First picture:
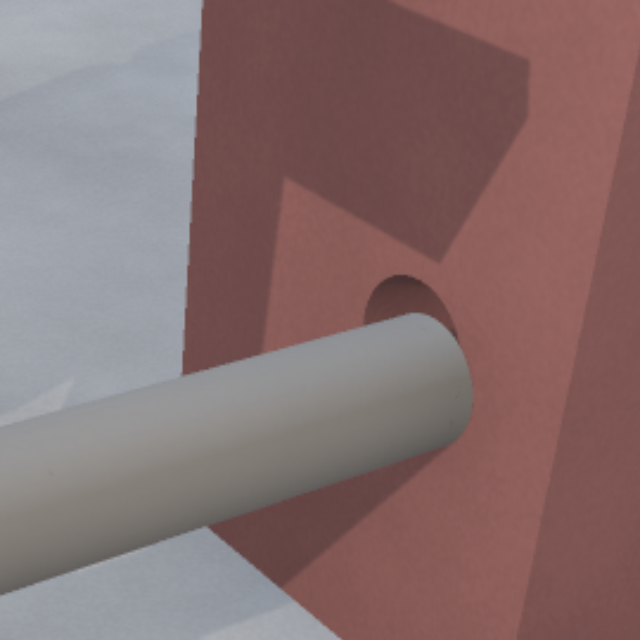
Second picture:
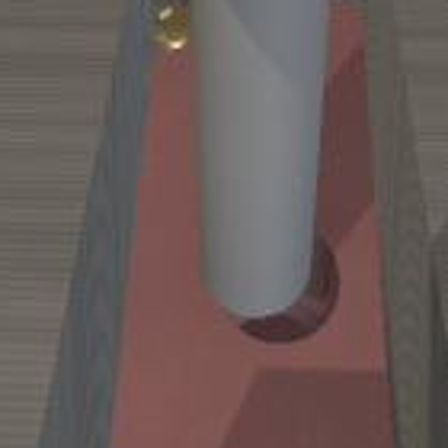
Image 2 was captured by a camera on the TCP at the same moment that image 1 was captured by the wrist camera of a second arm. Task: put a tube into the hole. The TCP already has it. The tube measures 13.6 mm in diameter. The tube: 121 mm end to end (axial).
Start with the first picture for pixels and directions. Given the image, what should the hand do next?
Move the tube 3.4 mm up in the image and 1.0 mm away from the camera. Then slide it straight in.
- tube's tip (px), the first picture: [425, 380]
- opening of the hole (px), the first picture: [410, 348]
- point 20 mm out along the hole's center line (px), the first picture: [248, 395]
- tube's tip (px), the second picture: [255, 259]
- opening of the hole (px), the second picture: [278, 279]
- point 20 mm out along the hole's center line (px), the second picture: [282, 196]
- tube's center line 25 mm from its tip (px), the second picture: [257, 153]
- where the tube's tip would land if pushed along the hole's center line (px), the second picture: [255, 260]
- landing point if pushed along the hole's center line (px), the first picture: [426, 380]
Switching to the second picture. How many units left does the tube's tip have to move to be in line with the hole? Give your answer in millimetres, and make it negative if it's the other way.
-2.9
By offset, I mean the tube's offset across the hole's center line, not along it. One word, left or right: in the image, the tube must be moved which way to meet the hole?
right
